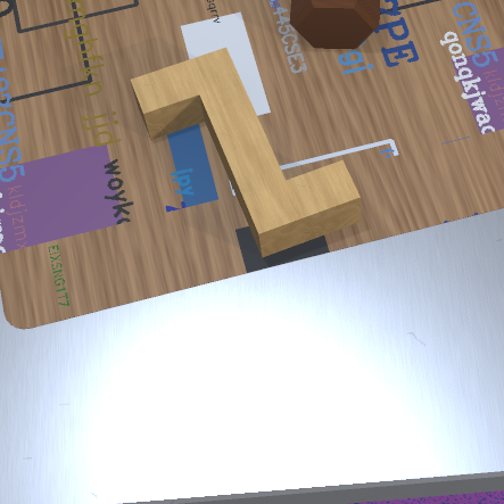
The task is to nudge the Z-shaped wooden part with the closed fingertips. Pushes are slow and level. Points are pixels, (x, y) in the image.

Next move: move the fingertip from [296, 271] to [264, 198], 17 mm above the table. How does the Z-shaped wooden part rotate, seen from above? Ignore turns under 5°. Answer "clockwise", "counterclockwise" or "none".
none
